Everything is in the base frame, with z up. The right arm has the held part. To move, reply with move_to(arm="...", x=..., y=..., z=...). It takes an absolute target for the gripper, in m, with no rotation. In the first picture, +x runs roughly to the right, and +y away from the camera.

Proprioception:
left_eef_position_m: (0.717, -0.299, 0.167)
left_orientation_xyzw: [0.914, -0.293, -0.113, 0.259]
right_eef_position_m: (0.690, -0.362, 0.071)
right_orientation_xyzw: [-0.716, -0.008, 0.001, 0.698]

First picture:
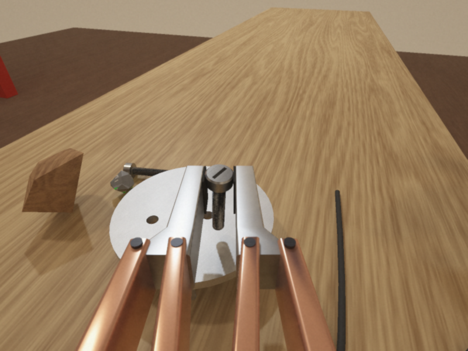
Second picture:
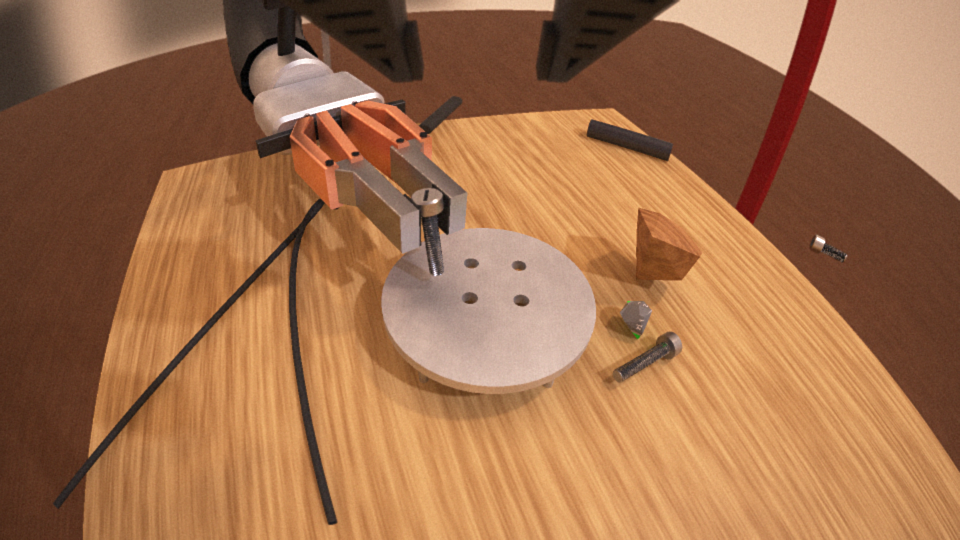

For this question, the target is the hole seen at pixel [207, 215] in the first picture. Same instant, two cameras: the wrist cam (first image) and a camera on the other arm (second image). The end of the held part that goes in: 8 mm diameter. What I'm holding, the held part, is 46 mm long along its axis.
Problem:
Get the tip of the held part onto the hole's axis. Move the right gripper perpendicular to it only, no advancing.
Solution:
move_to(arm="right", x=0.681, y=-0.344, z=0.071)
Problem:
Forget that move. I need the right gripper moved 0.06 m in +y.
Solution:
move_to(arm="right", x=0.690, y=-0.302, z=0.071)
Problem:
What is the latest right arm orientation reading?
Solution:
[-0.716, -0.008, 0.001, 0.698]
